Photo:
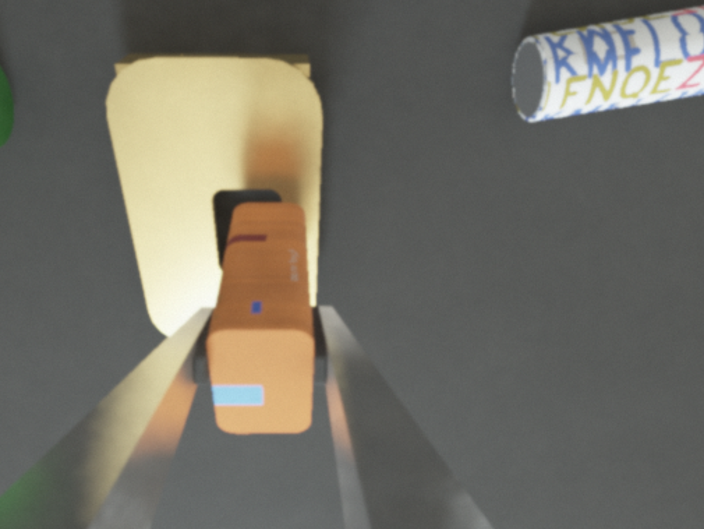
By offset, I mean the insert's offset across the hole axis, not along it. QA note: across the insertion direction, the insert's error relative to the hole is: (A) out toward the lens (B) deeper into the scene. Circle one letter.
A
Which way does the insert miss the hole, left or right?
right
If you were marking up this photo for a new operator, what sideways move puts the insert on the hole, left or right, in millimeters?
Left, 7 mm
